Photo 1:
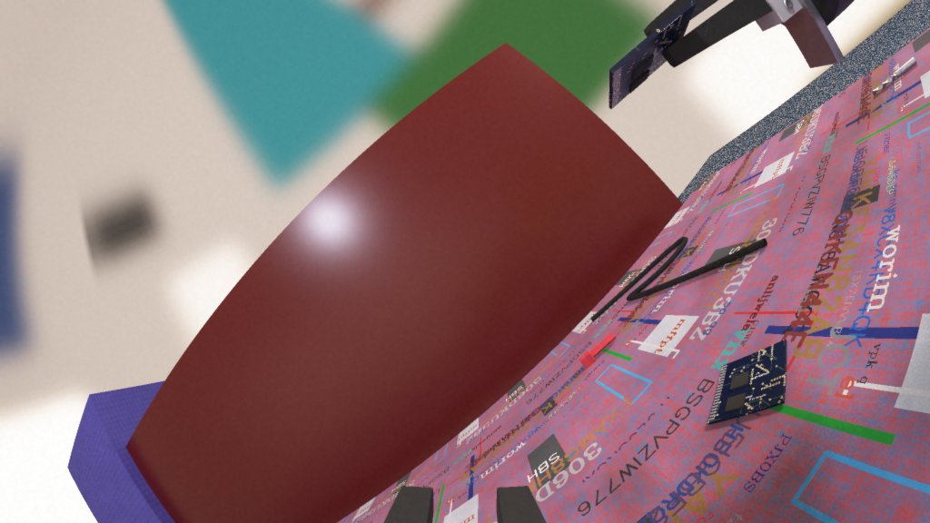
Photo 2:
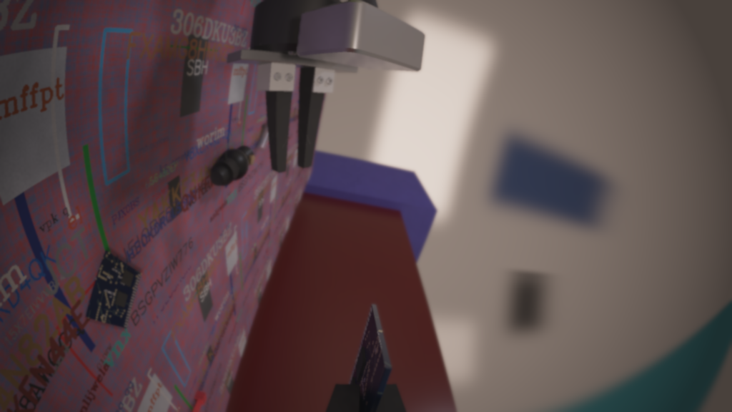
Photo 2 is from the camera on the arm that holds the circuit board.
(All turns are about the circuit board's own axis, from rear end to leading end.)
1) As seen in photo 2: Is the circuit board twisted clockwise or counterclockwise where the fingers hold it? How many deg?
14° clockwise

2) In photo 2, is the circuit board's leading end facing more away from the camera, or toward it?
away
